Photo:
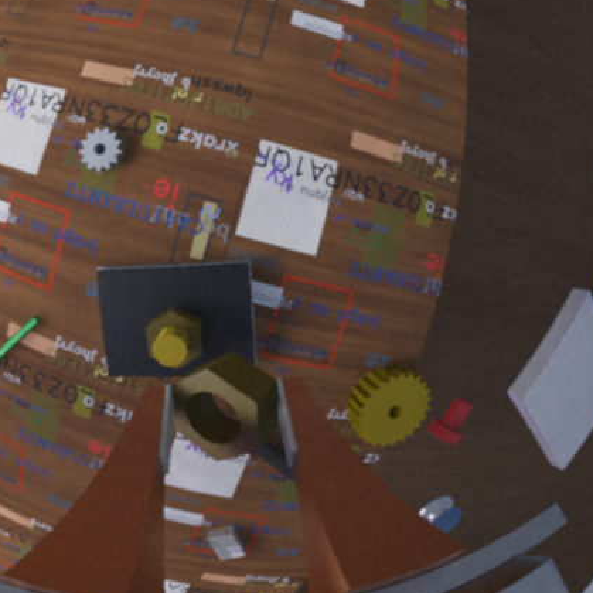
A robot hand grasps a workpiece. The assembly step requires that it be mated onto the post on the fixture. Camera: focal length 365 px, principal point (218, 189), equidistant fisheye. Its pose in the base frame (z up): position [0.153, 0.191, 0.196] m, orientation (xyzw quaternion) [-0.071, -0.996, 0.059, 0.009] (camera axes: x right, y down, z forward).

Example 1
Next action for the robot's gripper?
Tilt the workpiece's tail end 30° to the right and 9° nearer to the camera, pivoting on its leading end. Shift the workpiece 25 mm to the left and 8 mm further from the camera. Then slide it straight on.

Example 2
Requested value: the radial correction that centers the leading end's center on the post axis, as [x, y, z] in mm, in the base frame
[26.1, 0.9, 0.0]

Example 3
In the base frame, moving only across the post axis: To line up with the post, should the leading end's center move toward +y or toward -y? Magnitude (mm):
1 mm +y

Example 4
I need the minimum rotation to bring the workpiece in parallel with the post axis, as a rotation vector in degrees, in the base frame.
[0, -31, 0]

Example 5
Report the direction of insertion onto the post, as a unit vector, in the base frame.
[0.00, 0.00, -1.00]
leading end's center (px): (236, 396)
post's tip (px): (170, 350)
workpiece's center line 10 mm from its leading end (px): (219, 412)
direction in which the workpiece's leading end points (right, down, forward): [0.51, 0.03, 0.86]
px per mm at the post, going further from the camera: 2.1
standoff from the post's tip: 56 mm
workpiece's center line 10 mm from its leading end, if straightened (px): (239, 412)
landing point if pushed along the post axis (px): (229, 341)
